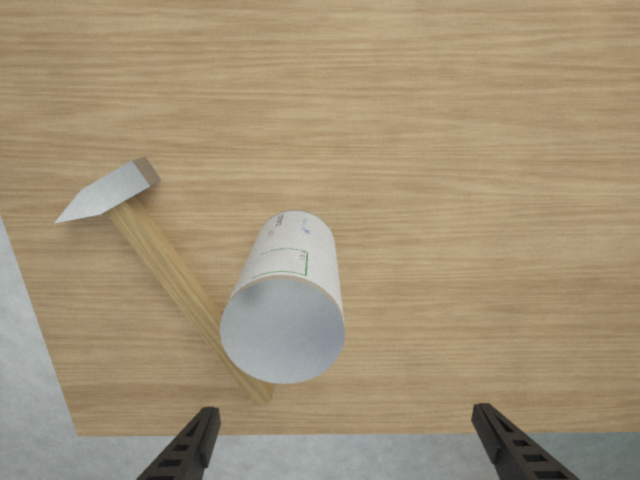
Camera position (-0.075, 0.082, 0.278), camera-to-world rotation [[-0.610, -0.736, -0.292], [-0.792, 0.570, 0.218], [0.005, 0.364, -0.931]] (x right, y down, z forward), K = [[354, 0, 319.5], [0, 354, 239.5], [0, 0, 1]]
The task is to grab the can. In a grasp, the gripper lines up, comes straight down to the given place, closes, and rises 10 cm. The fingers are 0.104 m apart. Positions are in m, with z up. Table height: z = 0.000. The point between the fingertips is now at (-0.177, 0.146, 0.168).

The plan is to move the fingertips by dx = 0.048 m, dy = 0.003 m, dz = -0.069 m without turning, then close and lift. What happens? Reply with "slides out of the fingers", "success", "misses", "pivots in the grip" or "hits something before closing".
slides out of the fingers

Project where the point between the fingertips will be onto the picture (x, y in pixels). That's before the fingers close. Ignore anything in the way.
(282, 262)

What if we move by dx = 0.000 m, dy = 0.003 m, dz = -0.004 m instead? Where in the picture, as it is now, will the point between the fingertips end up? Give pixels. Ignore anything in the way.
(339, 408)

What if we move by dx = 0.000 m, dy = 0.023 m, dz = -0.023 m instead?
(304, 396)

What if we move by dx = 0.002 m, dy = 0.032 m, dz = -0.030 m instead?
(288, 393)

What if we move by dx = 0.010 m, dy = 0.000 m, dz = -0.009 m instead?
(330, 382)

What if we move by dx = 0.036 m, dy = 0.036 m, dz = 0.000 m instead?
(223, 401)

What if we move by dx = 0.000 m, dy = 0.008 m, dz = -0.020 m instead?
(329, 386)

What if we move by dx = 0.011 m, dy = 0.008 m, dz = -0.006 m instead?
(313, 394)
